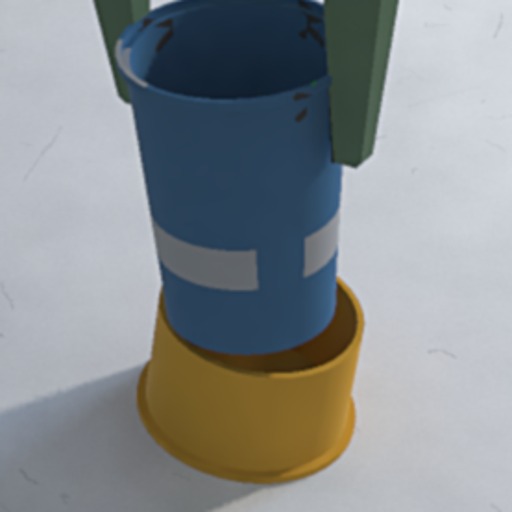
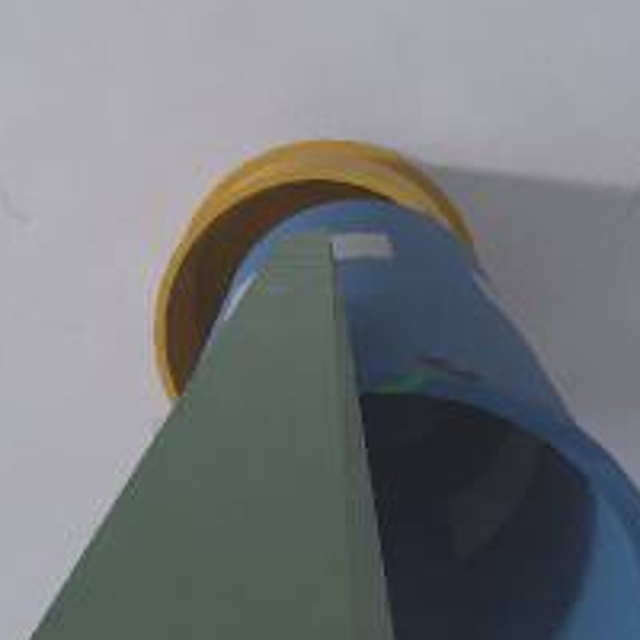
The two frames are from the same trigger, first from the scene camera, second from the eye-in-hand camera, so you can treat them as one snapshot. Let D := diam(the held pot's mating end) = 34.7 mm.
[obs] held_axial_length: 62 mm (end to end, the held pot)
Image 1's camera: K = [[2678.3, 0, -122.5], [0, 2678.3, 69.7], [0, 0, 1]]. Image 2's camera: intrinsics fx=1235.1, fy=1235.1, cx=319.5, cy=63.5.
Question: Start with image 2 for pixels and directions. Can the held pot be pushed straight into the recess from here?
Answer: Not yet. Tilt the held pot's tail end 2.7° left and 11.1° toward the top of the picture, pivoting on its tip. Shift the held pot 5.7 mm left. Then push it straight in.
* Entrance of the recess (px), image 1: (261, 309)
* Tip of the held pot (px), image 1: (250, 307)
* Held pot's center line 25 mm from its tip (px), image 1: (244, 204)
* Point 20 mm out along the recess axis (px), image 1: (273, 235)
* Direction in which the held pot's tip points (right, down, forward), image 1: [0.11, 0.88, 0.47]
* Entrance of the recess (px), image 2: (317, 333)
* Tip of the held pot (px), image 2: (360, 329)
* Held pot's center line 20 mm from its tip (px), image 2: (365, 403)
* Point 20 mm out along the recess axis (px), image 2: (308, 372)
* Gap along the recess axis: 4.6 mm
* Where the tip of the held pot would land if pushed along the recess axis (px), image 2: (361, 322)
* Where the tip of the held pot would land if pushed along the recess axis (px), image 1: (247, 323)
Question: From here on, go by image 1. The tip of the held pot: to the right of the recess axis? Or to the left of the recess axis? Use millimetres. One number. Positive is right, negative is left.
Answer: -2.3
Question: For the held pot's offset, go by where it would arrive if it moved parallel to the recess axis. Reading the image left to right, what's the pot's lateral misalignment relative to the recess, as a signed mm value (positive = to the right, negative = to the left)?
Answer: -2.3 mm
